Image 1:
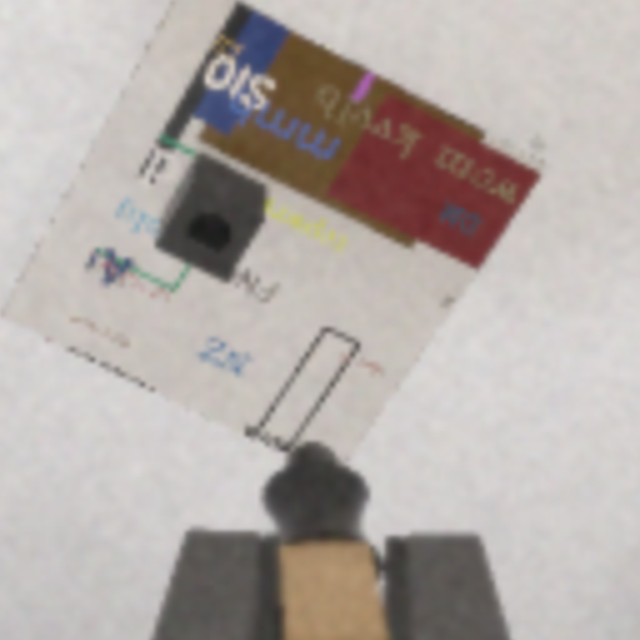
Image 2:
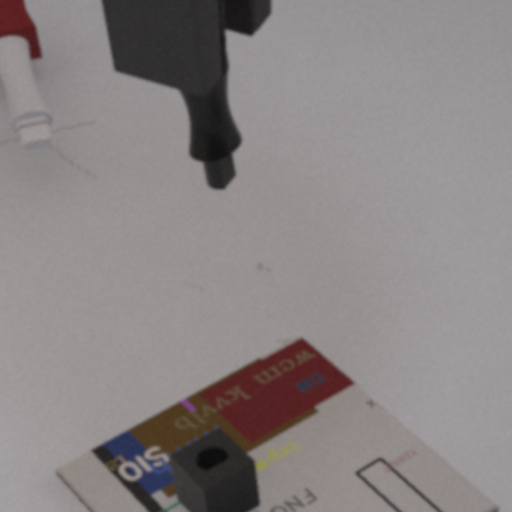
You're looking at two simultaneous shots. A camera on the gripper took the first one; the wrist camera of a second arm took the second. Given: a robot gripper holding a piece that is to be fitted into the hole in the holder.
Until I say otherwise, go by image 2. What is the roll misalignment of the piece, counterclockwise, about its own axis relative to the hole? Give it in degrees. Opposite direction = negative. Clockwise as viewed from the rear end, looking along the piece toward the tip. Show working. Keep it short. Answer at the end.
Across its tip, its midline runs from [211, 179] to [233, 183]
Matched to the hole, that would run from [215, 176] to [229, 186]
So it's rolled about 29° counterclockwise
=> 29

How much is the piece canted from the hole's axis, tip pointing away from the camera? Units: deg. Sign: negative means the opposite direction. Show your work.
Tip at [222, 181]
10 mm back along its center line: [211, 124]
If it were straight, that would be at [216, 127]
The difference has a component of 3.4 px away from the camera
At about 3.9 px/mm, that's 3.4 / 3.9 = 0.9 mm
Its rear end leans asin(0.9 / 10) = 5° that way, so its tip points towards the camera
=> -5

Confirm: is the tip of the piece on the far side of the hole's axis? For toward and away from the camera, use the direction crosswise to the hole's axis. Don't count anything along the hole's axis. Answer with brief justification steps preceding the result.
Image 2: tip at [222, 181], hole at [212, 458]
Image 1: tip at [311, 463], hole at [209, 233]
Let g be the gap along the axis, d the offset away from image 2's camera, and s the offset to the right in image 2
s ≈ 7.6 mm
In image 2 it looks 41.7 mm out along the axis: 0.69 g + 0.73 d - 0.02 s = 41.7
In image 1 it looks 20.4 mm out along the axis: 0.42 g - 0.59 d + 0.69 s = 20.4
Solving: g = 50.1 mm, d = 10.0 mm
=> yes

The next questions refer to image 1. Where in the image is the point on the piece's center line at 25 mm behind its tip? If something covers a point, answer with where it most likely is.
[329, 612]

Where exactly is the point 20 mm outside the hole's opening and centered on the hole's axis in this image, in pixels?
[198, 304]

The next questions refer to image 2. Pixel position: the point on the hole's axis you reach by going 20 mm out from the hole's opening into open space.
[199, 374]

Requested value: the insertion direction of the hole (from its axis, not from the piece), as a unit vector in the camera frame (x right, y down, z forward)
[0.03, 0.70, 0.72]

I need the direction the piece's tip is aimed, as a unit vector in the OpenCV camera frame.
[0.10, 0.75, 0.66]

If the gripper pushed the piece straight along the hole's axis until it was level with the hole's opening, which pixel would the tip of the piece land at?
[250, 411]

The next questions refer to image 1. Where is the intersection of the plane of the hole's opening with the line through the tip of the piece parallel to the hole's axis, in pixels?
[307, 243]

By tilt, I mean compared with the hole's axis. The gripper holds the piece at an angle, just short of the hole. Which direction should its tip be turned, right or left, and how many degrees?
Right, 2 degrees

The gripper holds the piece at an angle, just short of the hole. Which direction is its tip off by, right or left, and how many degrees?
Left, 2 degrees
